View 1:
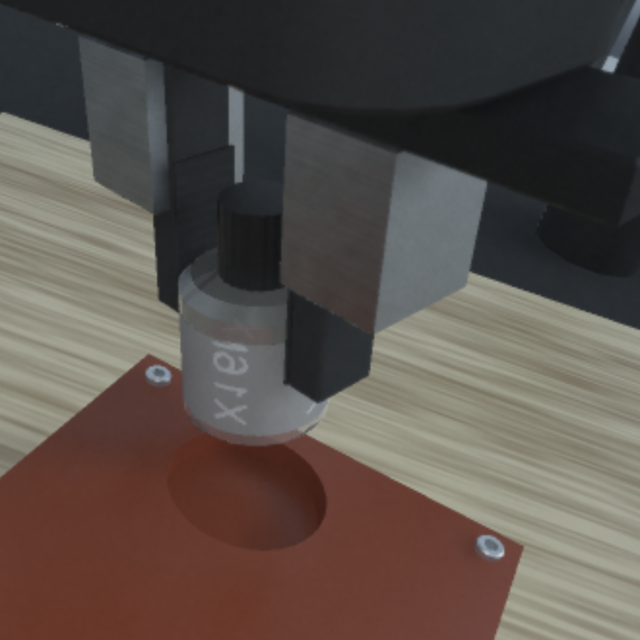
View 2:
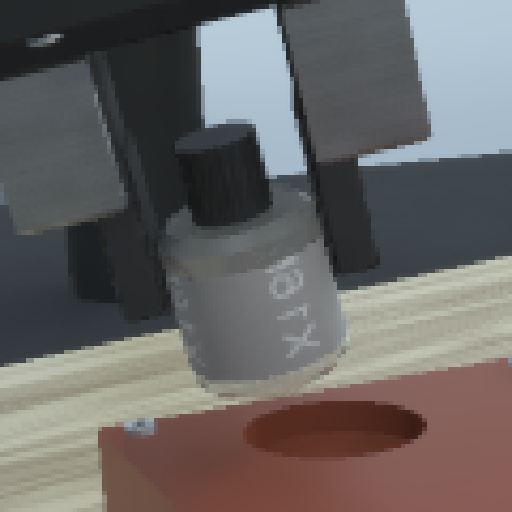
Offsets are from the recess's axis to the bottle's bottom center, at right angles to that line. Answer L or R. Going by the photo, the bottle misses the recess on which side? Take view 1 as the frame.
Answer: L

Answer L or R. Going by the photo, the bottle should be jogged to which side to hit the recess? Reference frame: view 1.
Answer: R

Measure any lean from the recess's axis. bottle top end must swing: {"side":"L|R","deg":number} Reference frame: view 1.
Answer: {"side":"R","deg":12.6}

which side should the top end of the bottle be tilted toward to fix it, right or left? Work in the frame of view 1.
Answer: right

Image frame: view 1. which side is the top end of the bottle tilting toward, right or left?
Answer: left

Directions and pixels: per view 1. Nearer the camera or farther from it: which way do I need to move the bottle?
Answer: Nearer the camera.
